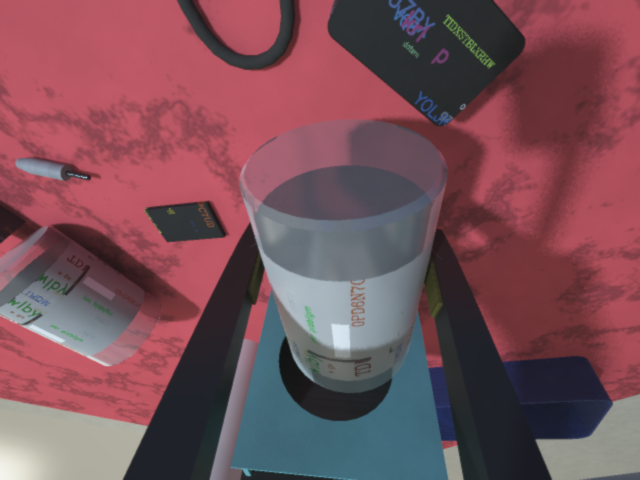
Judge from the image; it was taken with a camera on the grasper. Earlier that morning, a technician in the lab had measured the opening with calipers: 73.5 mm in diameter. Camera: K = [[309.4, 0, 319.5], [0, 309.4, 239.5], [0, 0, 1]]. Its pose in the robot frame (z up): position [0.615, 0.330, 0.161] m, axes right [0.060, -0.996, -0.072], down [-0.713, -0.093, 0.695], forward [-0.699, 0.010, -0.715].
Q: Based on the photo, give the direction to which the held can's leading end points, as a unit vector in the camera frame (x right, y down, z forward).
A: [0.09, 0.73, 0.68]
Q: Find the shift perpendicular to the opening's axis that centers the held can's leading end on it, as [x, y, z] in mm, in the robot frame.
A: [0.0, 2.9, -3.9]
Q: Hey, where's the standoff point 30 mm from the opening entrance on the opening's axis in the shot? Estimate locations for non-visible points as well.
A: [341, 333]
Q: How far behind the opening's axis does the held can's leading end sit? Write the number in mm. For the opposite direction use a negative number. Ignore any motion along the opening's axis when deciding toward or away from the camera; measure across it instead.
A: -3
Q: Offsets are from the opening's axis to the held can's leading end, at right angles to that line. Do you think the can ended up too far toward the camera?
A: Yes
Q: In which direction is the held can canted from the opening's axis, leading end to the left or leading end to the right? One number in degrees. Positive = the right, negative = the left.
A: 8
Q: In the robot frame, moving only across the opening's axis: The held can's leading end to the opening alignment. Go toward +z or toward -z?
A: -z
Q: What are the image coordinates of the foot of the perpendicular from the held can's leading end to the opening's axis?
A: [343, 325]
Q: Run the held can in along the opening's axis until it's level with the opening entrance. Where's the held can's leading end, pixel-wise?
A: [340, 363]
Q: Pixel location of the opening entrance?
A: [336, 357]
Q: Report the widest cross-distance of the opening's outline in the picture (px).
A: 118
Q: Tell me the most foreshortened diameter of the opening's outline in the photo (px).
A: 110
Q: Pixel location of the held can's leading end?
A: [348, 332]
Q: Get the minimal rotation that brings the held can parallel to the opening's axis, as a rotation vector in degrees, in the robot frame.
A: [0, -1, -8]
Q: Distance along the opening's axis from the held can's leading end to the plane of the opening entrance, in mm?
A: 39 mm
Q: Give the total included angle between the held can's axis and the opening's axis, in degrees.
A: 9
